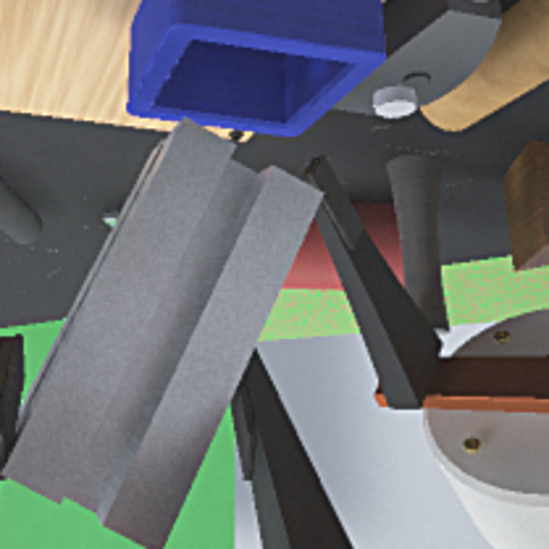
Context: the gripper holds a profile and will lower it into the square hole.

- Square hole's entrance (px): (244, 89)
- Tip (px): (230, 170)
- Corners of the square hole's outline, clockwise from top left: (193, 41), (351, 65), (285, 127), (152, 109)
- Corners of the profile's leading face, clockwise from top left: (184, 116), (324, 193), (269, 214), (152, 151)
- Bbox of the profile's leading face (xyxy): [152, 116, 324, 214]
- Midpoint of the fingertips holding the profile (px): (125, 354)
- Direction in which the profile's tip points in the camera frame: [0.45, -0.86, 0.22]
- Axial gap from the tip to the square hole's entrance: 17 mm
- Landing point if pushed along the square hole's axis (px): (231, 93)

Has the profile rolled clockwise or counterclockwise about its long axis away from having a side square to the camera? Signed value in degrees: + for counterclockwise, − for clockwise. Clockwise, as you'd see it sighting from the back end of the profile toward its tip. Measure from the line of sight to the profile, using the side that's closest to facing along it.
-10.5

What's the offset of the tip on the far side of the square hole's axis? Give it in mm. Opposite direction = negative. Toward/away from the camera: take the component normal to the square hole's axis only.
2

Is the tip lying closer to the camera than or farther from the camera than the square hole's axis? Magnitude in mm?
2 mm farther

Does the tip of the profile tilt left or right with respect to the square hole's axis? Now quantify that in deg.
24.3 deg right

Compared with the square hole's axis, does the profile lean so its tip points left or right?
Right

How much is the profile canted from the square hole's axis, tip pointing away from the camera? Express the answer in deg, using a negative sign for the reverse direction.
-0.2

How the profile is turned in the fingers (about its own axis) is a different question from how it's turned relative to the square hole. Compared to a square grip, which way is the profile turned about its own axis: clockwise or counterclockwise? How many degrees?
10.4 deg clockwise
